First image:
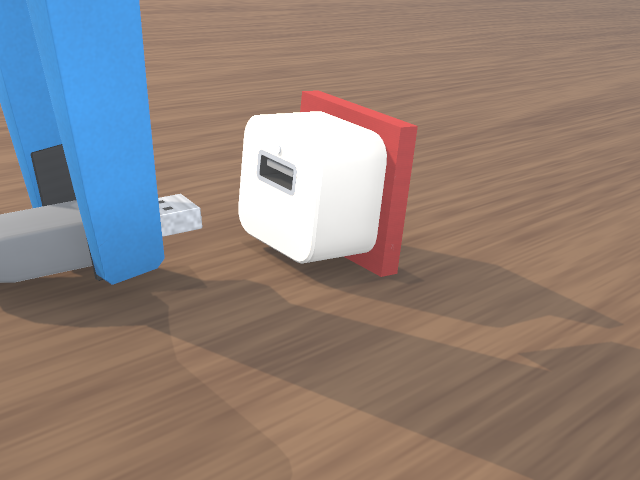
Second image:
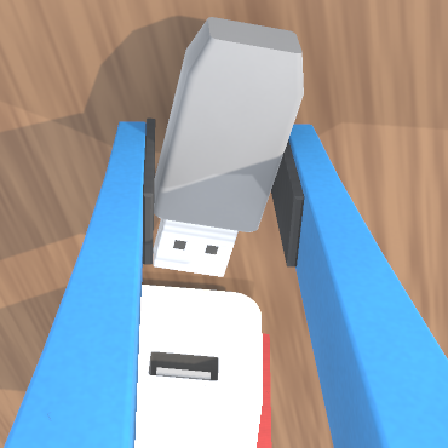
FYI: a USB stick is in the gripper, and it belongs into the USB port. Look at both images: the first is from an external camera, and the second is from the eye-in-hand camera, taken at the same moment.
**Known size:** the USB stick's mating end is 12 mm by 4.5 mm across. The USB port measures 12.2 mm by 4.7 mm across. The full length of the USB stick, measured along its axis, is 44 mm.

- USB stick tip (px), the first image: [192, 210]
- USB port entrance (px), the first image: [276, 172]
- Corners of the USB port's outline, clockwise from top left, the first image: [261, 154], [293, 169], [291, 191], [259, 175]
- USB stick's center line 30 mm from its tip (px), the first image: [44, 240]
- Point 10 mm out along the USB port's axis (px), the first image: [237, 176]
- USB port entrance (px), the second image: [183, 366]
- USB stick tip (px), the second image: [187, 263]
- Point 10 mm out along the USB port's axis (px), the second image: [184, 332]
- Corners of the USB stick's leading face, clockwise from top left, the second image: [152, 248], [221, 259], [223, 278], [152, 267]
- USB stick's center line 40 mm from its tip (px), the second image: [247, 58]
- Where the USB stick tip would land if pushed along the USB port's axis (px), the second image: [186, 335]
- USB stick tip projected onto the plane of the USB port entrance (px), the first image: [273, 200]

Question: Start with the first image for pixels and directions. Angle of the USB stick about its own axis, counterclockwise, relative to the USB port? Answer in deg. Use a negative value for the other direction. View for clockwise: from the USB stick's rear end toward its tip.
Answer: 5.0

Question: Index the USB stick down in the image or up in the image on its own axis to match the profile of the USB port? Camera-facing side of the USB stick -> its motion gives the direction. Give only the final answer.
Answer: Down

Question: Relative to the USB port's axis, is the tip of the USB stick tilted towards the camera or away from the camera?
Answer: Towards

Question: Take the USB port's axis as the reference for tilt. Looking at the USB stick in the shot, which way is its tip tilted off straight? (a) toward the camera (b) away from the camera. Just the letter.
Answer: a

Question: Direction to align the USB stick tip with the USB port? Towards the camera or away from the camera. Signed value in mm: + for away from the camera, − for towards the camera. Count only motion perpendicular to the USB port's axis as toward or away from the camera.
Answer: -2.2

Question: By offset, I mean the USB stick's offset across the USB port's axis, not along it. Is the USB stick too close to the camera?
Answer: No.

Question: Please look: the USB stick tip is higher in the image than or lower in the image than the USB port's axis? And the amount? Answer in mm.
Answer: Lower, 5.9 mm

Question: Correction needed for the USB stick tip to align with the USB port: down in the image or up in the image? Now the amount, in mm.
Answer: Up, 5.9 mm

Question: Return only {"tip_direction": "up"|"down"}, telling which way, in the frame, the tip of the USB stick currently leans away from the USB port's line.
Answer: {"tip_direction": "up"}

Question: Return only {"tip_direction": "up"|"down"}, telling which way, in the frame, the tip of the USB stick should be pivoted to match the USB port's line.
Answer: {"tip_direction": "down"}
